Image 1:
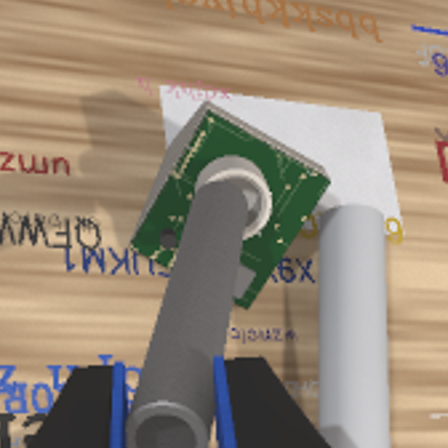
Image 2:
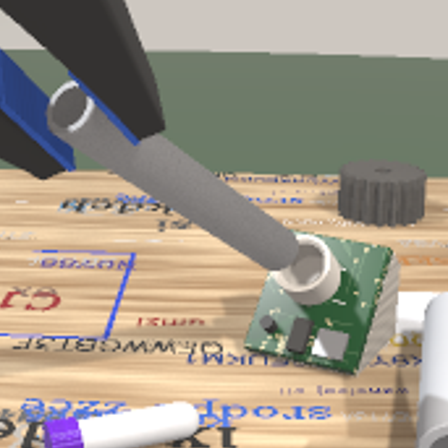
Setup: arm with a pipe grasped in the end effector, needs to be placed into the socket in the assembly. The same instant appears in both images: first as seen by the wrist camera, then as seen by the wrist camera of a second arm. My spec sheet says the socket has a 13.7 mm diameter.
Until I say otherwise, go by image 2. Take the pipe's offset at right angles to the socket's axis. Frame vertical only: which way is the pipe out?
Toward the top

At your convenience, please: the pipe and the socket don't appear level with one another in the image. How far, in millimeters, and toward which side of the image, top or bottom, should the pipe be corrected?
Toward the bottom, 1.4 mm

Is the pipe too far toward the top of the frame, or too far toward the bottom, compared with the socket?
Too far toward the top

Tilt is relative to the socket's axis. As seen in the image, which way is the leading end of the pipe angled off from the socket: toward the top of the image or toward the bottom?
top

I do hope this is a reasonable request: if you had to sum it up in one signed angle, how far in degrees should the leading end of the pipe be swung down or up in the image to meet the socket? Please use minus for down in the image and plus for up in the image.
-4.5°

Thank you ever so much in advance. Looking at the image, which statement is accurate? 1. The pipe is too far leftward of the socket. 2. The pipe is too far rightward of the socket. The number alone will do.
1

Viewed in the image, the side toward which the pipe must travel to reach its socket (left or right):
Right

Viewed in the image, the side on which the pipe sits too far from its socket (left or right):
Left

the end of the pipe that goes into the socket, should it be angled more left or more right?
left

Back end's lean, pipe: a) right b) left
b

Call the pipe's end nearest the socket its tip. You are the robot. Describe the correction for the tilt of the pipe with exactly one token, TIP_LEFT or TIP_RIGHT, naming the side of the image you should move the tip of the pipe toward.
TIP_LEFT
